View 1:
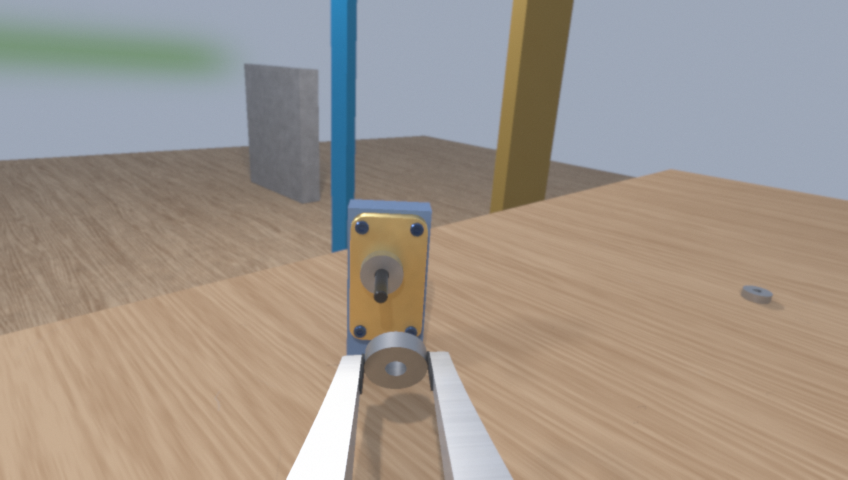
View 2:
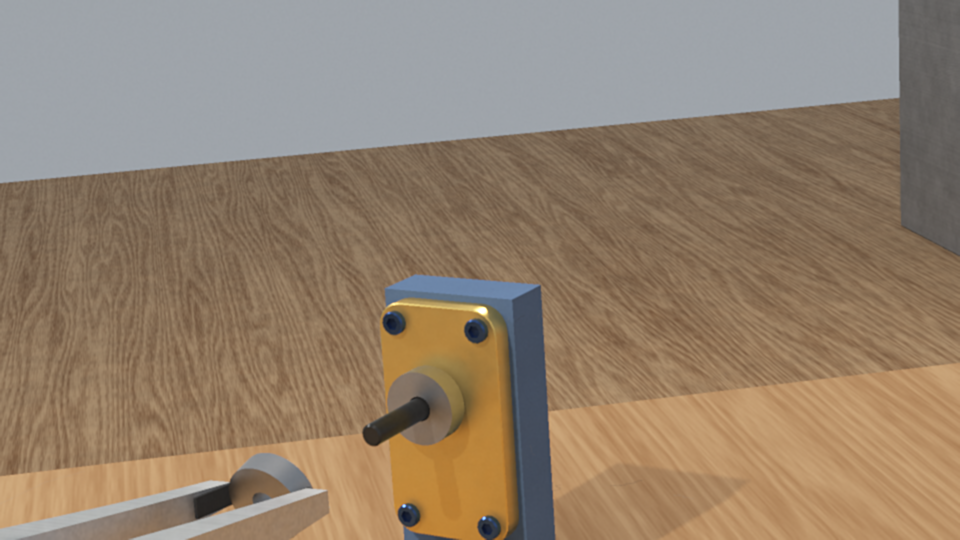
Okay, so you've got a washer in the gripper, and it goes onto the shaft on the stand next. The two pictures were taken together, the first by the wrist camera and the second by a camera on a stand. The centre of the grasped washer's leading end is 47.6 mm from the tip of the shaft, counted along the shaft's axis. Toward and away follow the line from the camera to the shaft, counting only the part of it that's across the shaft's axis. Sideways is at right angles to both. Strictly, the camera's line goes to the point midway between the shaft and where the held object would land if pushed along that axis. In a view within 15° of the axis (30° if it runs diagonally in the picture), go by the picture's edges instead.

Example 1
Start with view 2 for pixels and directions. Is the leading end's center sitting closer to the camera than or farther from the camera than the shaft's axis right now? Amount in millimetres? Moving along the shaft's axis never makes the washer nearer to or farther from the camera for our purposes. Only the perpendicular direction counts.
Closer, 6.9 mm
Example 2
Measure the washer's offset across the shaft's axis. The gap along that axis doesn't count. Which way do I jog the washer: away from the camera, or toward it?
away
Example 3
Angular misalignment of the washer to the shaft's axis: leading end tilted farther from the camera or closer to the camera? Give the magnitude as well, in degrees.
Closer, 8.7°
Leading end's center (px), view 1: [396, 352]
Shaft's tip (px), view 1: [380, 297]
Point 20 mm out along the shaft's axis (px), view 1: [379, 320]
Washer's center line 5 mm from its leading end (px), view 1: [395, 364]
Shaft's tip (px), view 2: [370, 436]
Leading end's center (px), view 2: [281, 488]
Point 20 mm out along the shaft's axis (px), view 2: [326, 460]
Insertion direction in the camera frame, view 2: [0.51, -0.24, 0.83]
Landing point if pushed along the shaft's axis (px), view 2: [389, 427]
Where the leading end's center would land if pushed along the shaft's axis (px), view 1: [395, 291]
